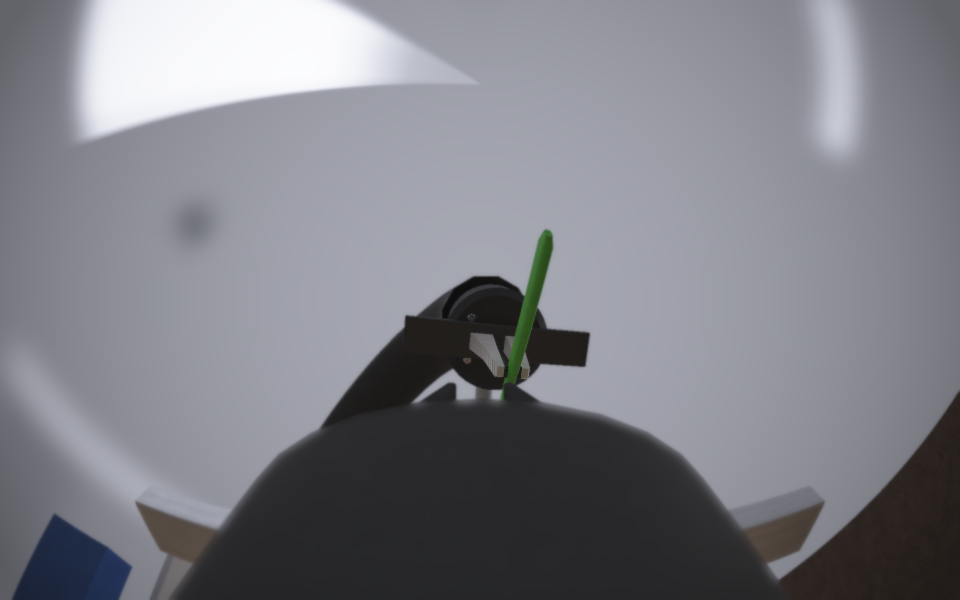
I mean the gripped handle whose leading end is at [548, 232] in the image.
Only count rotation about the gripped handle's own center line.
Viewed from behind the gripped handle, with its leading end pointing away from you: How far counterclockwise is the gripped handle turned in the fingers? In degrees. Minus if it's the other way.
-6

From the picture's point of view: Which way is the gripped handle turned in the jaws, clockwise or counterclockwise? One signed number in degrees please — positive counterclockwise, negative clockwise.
+6
